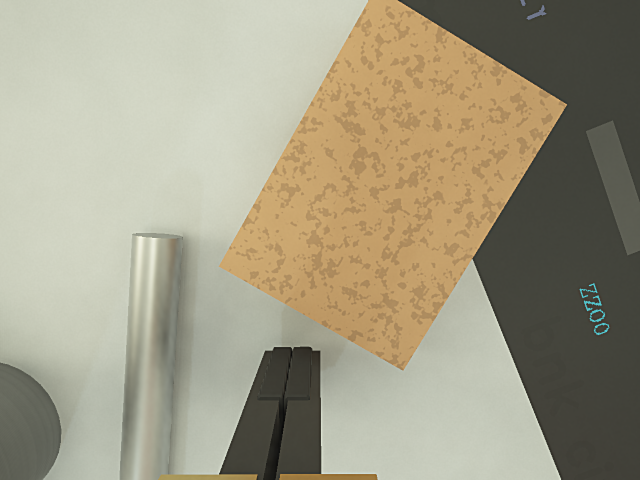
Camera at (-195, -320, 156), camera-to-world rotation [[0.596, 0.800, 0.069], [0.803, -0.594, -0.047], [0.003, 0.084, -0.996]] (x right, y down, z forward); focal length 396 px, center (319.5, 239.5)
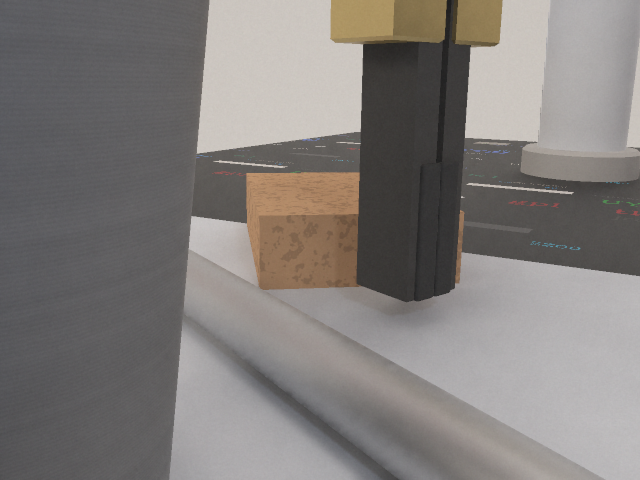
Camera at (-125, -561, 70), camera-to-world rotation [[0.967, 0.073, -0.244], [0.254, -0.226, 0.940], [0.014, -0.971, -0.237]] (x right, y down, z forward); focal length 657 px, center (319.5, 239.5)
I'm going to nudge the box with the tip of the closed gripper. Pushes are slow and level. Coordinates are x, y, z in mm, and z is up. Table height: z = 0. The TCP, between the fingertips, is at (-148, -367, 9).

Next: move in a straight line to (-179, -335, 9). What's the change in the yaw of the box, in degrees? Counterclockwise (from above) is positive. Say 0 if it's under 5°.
-8

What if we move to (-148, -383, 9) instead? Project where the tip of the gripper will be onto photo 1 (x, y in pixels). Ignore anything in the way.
(260, 400)

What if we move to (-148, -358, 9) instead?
(312, 362)

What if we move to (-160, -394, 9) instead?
(218, 393)
